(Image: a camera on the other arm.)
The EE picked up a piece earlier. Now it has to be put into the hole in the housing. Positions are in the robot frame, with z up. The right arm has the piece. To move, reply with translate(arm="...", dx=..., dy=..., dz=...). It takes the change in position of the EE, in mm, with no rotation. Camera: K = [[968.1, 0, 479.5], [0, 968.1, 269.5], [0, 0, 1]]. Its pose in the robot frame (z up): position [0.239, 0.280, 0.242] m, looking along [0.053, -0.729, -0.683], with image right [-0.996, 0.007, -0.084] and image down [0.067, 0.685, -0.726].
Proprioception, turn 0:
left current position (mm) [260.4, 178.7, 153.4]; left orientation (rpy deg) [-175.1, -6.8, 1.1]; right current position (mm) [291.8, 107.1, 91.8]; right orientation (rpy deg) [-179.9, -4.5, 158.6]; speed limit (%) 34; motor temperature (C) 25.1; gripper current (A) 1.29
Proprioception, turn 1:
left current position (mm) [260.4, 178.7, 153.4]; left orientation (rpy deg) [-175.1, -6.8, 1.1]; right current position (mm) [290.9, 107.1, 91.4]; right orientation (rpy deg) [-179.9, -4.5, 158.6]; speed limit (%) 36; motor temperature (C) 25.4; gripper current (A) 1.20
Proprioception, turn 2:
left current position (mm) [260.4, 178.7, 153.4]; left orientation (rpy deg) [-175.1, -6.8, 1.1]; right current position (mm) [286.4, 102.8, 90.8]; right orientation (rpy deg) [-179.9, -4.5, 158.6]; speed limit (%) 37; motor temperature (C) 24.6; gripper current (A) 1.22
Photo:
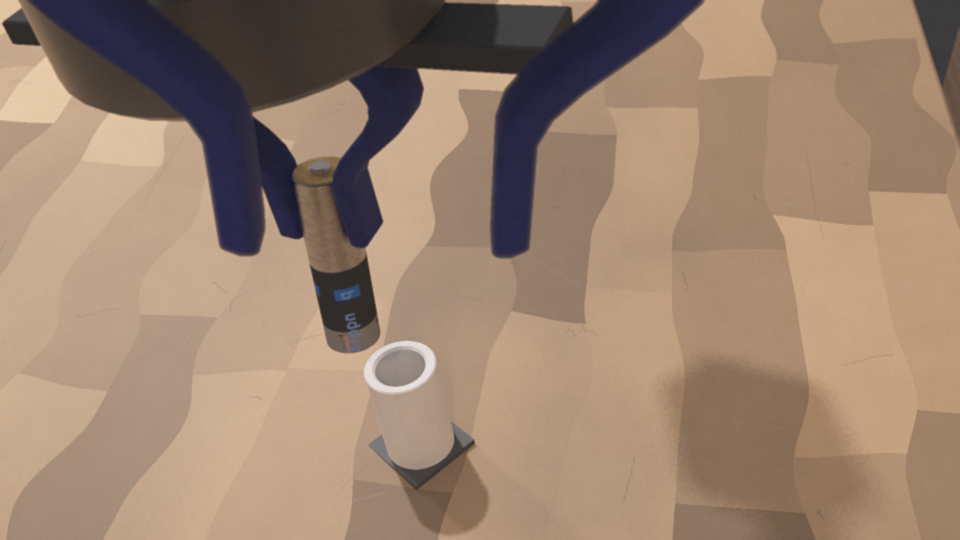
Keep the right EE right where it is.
translate(arm="right", dx=0.0, dy=0.0, dz=0.0)
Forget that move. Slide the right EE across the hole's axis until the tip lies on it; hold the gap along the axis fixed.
translate(arm="right", dx=-6.9, dy=-11.6, dz=-0.3)
